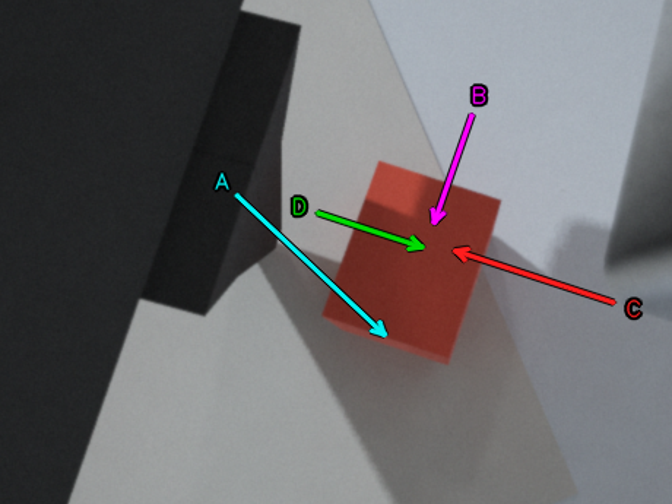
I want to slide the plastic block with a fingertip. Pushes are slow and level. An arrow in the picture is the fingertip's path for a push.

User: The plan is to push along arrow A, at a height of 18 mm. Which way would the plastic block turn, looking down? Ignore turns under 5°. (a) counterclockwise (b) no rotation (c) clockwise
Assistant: a
